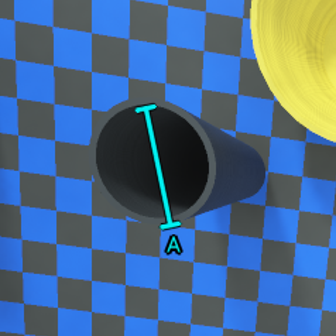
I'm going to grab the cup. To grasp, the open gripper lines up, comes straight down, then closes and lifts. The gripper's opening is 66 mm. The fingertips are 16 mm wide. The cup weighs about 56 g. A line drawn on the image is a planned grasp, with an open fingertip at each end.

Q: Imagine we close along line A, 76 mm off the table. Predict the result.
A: It's held firmly, and lifts cleanly.
